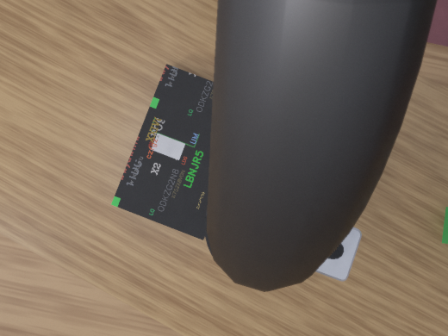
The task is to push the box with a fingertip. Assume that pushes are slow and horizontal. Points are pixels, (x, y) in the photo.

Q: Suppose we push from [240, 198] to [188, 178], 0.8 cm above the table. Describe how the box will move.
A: It slides, and turns clockwise by about 15° (seen from above).
